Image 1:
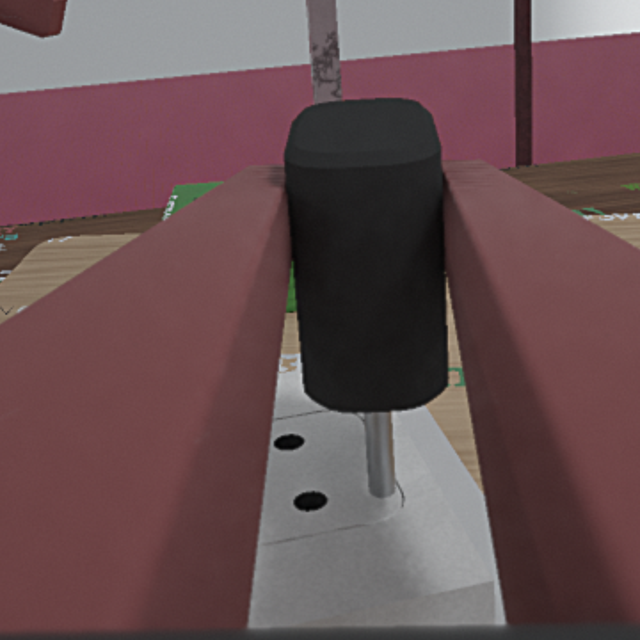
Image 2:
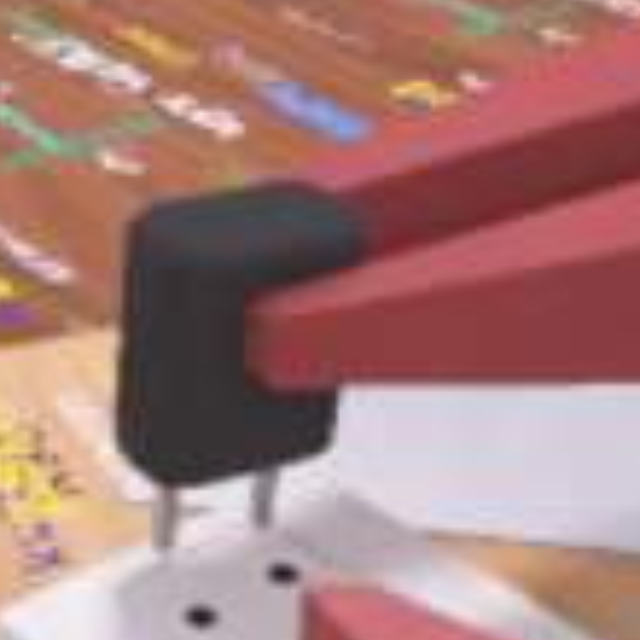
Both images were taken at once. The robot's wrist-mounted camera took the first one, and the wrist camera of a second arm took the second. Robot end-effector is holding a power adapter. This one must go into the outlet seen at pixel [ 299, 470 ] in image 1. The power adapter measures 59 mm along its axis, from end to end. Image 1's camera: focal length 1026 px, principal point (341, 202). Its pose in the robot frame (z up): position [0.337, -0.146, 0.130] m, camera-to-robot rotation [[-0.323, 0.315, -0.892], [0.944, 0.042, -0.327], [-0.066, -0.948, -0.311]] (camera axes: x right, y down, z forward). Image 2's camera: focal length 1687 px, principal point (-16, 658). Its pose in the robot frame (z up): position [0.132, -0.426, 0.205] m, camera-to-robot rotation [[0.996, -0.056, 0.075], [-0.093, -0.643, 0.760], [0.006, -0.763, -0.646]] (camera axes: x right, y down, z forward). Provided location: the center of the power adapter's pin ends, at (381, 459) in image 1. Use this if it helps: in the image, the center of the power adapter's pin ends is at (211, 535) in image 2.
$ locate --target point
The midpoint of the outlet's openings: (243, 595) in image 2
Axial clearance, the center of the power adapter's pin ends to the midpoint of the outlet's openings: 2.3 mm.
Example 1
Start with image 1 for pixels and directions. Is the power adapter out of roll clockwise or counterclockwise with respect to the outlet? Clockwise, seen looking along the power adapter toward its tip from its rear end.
Clockwise

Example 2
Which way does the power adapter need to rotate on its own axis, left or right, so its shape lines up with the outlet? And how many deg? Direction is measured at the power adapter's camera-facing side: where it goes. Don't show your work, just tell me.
14° right

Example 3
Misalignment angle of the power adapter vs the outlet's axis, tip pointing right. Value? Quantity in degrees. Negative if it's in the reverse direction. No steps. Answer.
0

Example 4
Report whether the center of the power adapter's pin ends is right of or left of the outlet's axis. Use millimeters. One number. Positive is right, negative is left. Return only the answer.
14.1

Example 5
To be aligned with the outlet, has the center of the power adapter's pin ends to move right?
No

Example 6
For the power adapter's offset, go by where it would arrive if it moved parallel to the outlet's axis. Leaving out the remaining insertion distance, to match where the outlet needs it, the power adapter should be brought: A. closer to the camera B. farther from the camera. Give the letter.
B

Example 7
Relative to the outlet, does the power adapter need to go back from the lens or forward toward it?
Back from the lens, 2.4 mm.
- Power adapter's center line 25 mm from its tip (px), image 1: (373, 325)
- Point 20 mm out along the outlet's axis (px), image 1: (289, 365)
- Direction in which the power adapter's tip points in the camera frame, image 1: [0.06, 0.95, 0.31]
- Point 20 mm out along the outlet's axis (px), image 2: (256, 496)
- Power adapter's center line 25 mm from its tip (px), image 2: (225, 410)
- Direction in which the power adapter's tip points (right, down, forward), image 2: [-0.01, 0.77, 0.64]
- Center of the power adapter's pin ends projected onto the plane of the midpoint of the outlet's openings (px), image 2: (210, 546)
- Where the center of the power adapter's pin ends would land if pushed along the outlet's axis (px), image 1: (381, 471)
